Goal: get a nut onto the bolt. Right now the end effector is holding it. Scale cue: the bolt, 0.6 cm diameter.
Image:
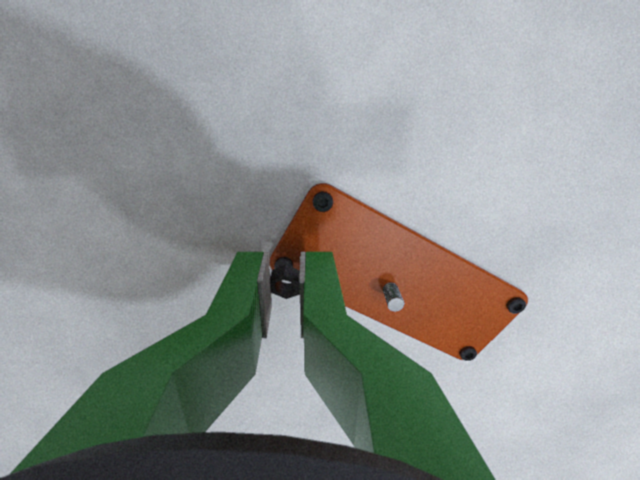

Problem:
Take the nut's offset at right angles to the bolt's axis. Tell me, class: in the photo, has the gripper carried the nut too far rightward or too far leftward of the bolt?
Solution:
It has carried it too far leftward.

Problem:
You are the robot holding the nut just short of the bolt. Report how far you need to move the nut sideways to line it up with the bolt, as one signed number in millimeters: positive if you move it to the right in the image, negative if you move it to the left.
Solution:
+34.6 mm

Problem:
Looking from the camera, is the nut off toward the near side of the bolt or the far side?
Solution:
Near side

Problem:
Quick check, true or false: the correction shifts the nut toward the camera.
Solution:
False

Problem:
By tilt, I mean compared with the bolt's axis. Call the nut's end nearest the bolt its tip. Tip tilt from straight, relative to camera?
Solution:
14° toward the camera.

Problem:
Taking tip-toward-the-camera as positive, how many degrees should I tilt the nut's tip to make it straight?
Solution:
-14 degrees

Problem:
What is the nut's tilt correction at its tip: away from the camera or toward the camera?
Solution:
The tip needs 14° away from the camera.

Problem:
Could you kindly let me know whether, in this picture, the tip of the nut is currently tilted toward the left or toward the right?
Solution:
The tip is tilted toward the right.
